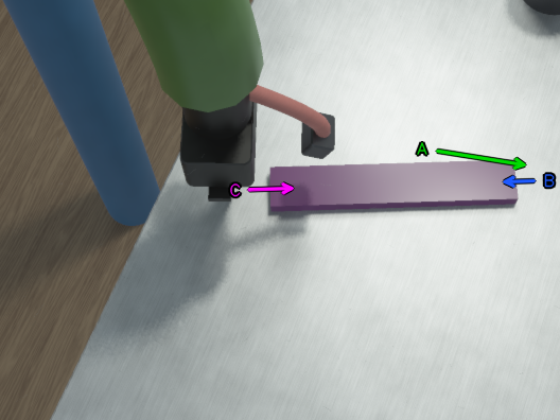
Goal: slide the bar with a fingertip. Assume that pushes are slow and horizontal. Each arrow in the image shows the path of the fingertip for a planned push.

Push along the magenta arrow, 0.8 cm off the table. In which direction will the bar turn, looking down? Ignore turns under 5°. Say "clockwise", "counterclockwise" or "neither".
neither
